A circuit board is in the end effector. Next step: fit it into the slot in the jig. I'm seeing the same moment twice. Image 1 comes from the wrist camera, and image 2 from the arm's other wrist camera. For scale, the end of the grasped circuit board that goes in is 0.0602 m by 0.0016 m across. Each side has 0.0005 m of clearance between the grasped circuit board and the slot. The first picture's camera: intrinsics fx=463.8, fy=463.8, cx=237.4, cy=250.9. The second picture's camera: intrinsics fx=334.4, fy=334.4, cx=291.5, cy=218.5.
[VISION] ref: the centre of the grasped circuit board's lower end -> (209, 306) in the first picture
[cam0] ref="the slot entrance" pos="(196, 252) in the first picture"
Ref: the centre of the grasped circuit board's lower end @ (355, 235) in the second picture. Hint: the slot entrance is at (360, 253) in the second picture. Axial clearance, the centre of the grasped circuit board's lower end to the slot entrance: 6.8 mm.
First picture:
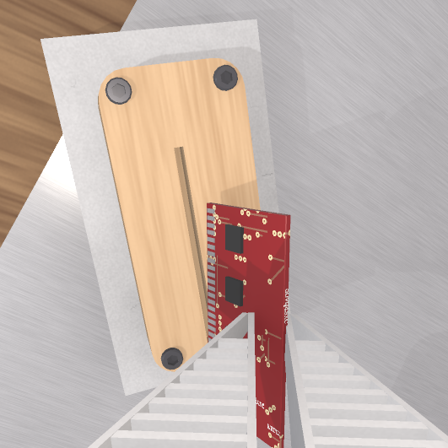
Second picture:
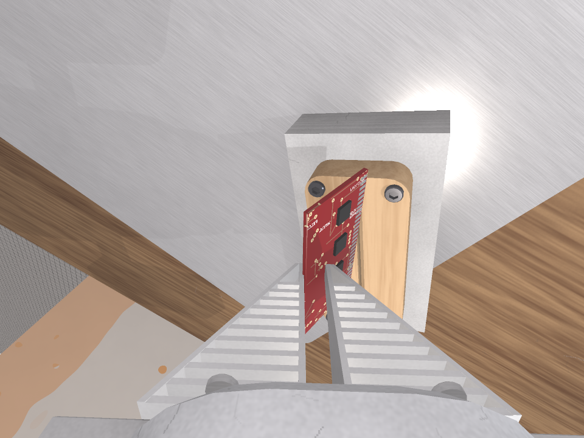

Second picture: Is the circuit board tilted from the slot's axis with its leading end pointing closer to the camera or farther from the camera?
Closer

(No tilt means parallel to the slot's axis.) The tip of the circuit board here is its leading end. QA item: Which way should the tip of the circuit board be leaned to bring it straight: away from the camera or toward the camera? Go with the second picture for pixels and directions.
The tip should be leaned 4° away from the camera.

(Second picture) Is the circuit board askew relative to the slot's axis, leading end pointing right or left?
Right

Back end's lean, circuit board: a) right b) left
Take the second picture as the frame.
b

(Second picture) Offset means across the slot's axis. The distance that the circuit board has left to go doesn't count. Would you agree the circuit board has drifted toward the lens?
Yes

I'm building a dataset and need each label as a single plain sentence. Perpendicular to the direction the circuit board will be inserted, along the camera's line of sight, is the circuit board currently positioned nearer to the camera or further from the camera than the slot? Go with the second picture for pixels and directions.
It is positioned nearer to the camera.

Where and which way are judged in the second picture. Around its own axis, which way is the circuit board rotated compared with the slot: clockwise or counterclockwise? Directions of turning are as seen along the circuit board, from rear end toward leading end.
Clockwise

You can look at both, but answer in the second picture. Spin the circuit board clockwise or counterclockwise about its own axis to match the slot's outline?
Counterclockwise

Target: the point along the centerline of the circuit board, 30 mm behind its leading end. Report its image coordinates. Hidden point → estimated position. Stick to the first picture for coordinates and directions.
(281, 338)

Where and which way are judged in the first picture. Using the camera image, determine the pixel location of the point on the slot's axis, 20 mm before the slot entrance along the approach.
(213, 270)

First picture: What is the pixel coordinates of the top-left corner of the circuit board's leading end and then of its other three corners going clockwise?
(206, 206), (210, 206), (212, 396), (208, 398)

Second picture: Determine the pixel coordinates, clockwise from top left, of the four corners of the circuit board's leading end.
(363, 169), (368, 171), (349, 285), (346, 283)

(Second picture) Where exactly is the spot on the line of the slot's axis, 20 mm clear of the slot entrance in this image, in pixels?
(350, 287)

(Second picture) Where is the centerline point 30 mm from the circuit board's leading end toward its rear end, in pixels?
(306, 281)

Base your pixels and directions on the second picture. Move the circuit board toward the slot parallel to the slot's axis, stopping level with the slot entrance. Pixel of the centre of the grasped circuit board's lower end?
(359, 225)

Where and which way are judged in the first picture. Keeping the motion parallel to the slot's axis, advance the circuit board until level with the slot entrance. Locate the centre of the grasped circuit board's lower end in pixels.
(204, 298)

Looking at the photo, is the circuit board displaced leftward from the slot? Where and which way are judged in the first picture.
No

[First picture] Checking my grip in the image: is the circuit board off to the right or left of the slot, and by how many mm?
Right, 2.1 mm

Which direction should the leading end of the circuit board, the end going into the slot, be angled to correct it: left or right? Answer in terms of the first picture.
right

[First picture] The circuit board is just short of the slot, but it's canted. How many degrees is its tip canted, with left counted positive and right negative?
+21°
